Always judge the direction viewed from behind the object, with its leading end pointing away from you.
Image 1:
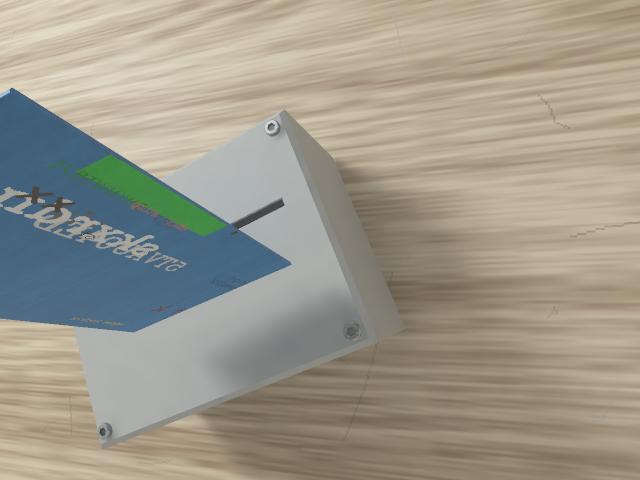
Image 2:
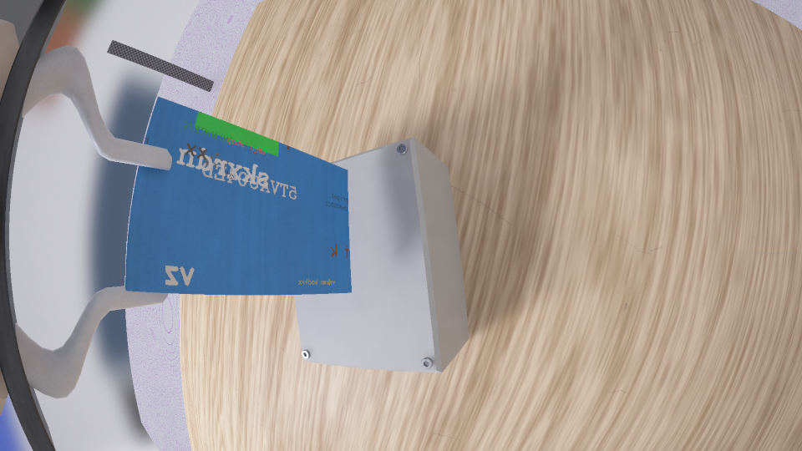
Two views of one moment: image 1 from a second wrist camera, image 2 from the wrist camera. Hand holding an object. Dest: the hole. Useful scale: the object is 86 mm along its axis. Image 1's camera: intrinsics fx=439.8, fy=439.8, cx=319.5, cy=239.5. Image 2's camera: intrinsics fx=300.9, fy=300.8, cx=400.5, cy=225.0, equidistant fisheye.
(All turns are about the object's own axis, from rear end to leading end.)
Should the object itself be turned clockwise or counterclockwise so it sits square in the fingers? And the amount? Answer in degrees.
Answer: 10° clockwise
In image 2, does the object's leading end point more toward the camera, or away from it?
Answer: Away
